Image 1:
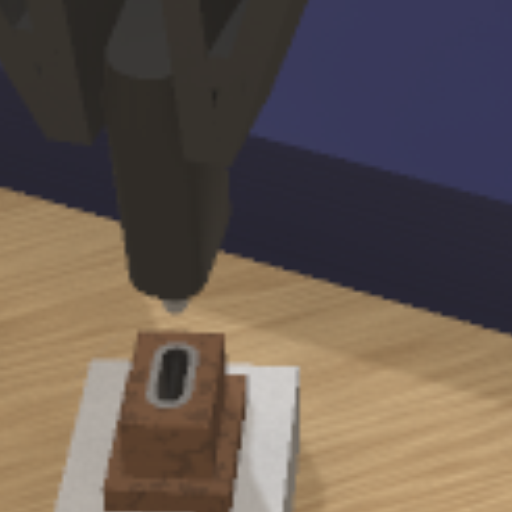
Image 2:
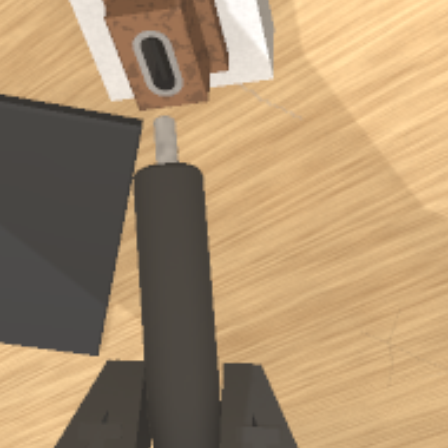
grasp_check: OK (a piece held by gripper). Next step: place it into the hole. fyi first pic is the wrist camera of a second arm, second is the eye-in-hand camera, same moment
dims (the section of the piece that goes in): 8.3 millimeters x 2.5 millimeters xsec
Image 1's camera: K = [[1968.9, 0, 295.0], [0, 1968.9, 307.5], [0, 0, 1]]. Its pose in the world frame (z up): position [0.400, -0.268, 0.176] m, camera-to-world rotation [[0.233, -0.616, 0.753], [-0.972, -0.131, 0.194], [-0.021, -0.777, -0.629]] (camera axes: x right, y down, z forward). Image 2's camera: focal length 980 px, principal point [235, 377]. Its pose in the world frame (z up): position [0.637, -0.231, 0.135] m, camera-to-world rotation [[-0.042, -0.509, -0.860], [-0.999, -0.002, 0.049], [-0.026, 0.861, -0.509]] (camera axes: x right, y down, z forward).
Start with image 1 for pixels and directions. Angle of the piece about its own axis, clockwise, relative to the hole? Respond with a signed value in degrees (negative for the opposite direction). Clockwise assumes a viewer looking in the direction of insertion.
12

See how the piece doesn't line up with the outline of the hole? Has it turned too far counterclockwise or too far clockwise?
clockwise

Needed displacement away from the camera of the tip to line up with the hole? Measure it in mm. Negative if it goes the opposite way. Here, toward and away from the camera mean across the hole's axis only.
-0.2

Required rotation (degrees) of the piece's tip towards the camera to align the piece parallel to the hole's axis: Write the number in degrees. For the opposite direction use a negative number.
20

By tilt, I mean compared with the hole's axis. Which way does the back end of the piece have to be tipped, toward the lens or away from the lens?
Away from the lens

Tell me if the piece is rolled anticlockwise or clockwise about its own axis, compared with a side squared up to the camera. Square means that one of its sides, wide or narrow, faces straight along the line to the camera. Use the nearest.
Clockwise

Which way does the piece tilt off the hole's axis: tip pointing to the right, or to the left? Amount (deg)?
Right, 1 degree
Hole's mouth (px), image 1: [172, 375]
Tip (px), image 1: [184, 281]
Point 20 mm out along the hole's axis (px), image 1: [160, 224]
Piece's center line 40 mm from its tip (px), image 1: [157, 36]
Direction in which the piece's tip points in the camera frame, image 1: [0.01, 0.51, 0.86]
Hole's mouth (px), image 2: [158, 64]
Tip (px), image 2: [165, 130]
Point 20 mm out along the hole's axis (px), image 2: [147, 184]
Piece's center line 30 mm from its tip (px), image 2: [182, 375]
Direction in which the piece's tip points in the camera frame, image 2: [-0.08, -0.98, 0.20]
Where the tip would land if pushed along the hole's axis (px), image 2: [171, 59]
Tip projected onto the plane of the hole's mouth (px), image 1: [190, 372]
